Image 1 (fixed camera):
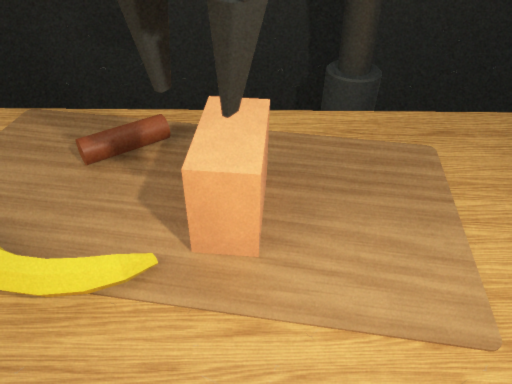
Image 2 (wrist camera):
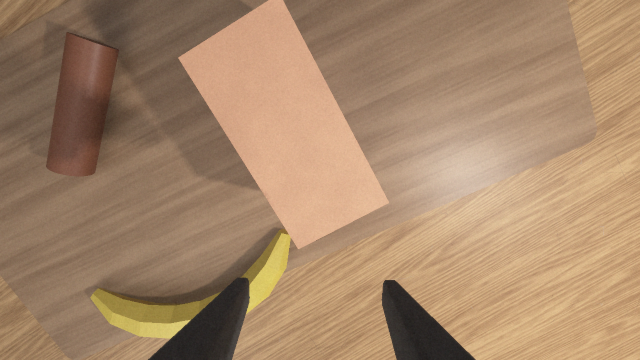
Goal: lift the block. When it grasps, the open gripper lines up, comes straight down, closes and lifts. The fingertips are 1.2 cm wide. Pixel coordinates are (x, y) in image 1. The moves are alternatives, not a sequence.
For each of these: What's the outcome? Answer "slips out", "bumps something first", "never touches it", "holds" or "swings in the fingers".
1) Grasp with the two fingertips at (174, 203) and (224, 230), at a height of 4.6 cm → slips out
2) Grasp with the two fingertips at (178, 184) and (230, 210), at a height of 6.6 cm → slips out
